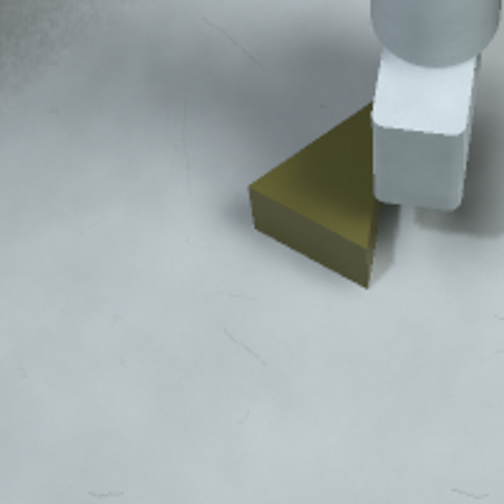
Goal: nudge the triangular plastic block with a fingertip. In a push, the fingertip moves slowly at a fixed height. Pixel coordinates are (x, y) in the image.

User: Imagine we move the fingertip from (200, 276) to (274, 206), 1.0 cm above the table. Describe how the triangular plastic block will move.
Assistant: It slides, and turns clockwise by about 40° (seen from above).
